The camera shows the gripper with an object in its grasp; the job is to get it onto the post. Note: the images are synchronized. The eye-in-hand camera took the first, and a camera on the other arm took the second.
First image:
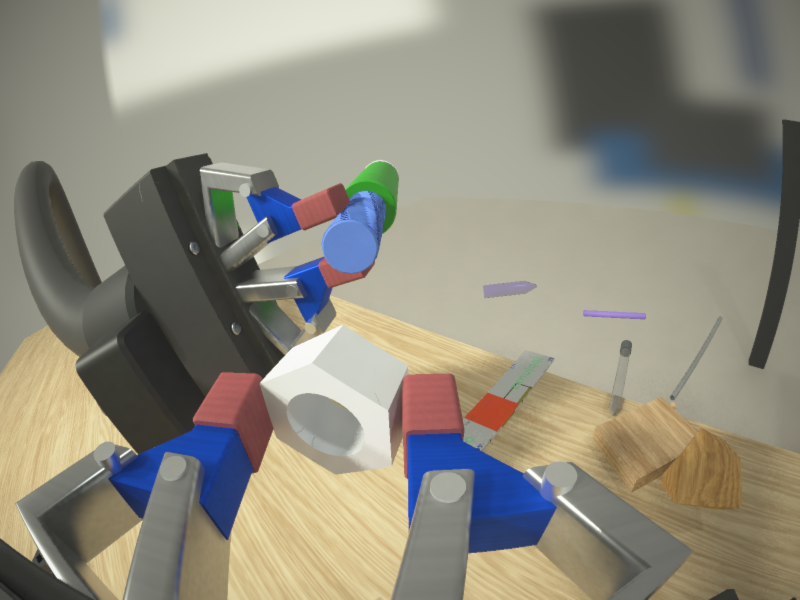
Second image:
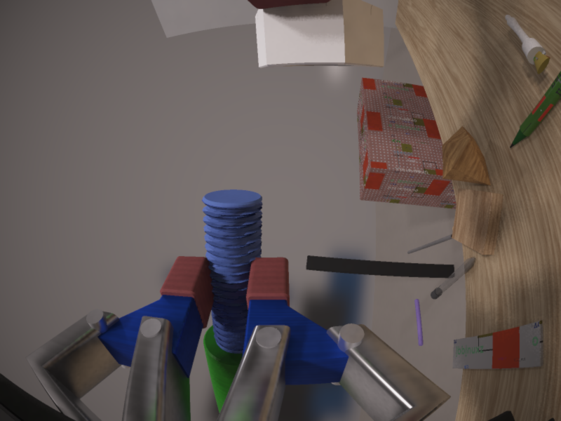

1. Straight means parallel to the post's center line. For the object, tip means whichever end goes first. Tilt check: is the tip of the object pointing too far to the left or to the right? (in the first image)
right
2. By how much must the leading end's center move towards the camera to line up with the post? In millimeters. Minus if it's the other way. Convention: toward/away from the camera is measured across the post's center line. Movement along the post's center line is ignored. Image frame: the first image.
+17.8
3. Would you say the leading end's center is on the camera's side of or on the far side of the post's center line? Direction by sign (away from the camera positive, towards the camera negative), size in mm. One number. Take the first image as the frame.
+17.8
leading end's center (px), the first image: [350, 384]
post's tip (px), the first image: [349, 247]
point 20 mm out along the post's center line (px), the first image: [337, 276]
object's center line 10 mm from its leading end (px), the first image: [332, 414]
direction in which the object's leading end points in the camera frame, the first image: [0.27, -0.42, 0.87]
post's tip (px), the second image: [232, 195]
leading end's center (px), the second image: [318, 65]
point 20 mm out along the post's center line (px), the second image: [233, 116]
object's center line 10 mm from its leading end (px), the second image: [316, 23]
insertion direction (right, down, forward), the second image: [-0.04, 0.96, 0.29]
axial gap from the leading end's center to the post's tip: 32.7 mm
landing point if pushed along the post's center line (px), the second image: [310, 203]
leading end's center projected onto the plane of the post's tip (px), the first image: [364, 312]
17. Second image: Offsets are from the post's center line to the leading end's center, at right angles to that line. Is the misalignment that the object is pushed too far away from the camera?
No
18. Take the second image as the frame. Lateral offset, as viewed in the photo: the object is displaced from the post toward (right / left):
Right
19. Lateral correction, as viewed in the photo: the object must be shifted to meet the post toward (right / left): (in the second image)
Left
